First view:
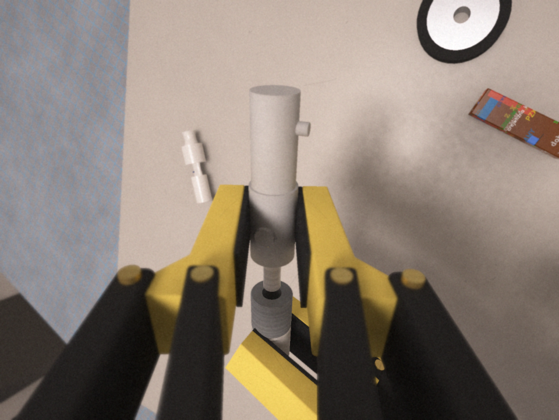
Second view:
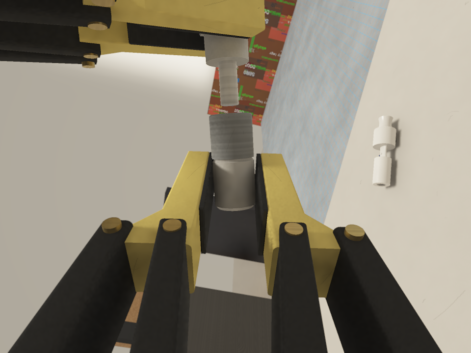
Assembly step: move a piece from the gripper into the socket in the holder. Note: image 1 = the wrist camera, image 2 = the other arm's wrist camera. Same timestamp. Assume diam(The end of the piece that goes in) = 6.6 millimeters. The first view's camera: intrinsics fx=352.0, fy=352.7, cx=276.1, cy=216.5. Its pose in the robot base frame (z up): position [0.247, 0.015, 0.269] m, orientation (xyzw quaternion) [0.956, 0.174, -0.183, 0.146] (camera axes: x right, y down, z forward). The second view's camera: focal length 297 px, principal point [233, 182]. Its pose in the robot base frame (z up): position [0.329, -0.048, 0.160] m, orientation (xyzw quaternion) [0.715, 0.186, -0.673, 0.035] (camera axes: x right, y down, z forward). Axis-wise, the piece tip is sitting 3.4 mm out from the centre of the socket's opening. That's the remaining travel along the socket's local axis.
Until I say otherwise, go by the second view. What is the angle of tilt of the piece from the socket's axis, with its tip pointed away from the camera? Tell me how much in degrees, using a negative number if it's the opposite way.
0.0
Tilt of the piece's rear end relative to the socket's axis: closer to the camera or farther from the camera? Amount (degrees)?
0.0 degrees
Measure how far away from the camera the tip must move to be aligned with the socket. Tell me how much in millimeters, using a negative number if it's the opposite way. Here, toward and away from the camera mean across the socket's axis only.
0.0
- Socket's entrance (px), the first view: [271, 292]
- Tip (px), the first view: [271, 285]
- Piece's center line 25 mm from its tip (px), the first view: [272, 230]
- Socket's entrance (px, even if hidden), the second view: [230, 114]
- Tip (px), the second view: [229, 105]
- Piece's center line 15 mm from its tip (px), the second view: [227, 62]
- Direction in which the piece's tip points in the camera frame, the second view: [0.06, 0.99, 0.16]
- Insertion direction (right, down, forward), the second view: [0.06, 0.99, 0.16]
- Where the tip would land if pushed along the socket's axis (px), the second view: [230, 114]
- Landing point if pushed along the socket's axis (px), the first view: [271, 292]
